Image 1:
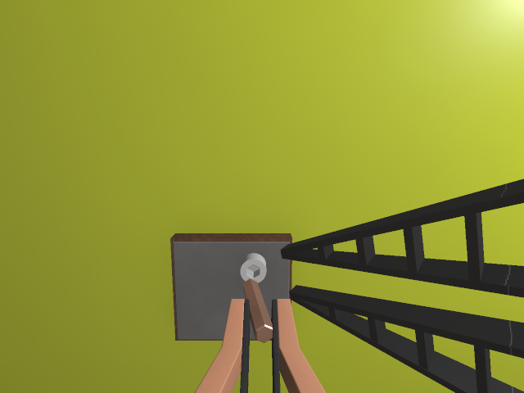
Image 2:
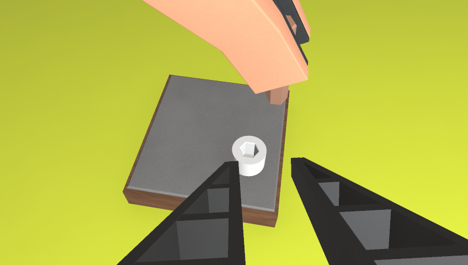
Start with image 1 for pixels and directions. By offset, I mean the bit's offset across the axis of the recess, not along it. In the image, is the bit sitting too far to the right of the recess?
No
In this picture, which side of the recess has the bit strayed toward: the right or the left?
It has strayed toward the left.
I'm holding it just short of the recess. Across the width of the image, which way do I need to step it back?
To the right.
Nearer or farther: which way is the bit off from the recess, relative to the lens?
Nearer
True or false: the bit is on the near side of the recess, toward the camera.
True
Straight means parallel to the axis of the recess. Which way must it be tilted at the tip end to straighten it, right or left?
right
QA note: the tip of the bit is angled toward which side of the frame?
Left
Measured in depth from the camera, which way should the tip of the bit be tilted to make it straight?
Away from the camera
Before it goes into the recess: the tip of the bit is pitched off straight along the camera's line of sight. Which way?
Toward the lens
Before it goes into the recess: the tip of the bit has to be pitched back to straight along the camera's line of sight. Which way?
Away from the lens
